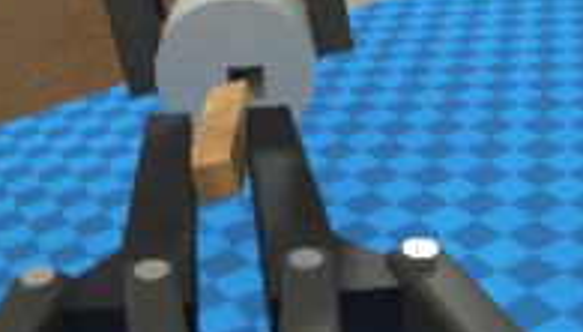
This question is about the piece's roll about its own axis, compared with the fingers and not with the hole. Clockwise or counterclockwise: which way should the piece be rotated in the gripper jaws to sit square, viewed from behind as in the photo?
Clockwise

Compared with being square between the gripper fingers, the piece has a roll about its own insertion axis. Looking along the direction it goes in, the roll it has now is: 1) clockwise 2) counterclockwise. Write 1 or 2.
2

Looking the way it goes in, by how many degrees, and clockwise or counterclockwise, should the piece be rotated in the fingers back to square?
It should be rotated 14° clockwise back to square.

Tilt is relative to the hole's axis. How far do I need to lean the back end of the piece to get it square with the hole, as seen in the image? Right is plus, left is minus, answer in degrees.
2°

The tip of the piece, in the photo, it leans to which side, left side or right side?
right

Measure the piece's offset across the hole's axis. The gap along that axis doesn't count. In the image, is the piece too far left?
Yes

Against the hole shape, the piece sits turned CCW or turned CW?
CCW

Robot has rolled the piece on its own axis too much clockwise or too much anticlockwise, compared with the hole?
anticlockwise

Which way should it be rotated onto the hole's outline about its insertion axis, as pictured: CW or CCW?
CW

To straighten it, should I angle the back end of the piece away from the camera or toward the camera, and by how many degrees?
Away from the camera, 5 degrees

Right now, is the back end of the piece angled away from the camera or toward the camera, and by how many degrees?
Toward the camera, 5 degrees

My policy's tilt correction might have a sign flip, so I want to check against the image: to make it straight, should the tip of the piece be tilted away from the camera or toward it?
The tip should be tilted toward the camera.
